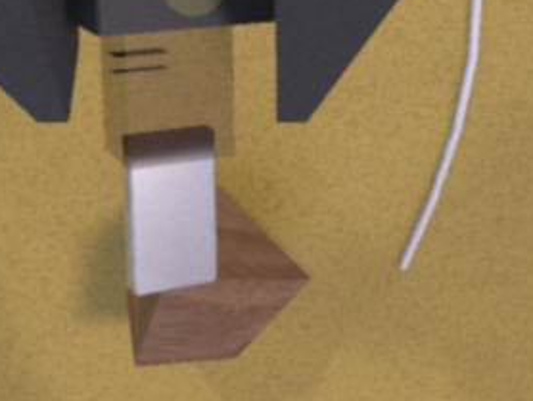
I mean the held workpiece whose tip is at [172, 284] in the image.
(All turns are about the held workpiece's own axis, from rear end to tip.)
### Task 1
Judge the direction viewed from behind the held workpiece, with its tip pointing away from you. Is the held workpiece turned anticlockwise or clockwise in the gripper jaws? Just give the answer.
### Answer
anticlockwise
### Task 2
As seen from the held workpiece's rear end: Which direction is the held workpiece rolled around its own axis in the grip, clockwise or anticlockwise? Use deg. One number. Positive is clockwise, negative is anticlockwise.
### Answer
-26
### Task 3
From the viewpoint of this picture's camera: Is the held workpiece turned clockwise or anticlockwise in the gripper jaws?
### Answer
anticlockwise
